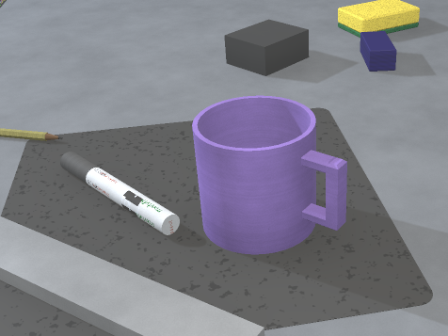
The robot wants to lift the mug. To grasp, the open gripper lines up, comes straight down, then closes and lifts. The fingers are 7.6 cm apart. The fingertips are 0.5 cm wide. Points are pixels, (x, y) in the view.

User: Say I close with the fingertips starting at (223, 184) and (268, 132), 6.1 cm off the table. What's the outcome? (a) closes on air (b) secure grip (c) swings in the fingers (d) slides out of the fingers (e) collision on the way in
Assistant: b
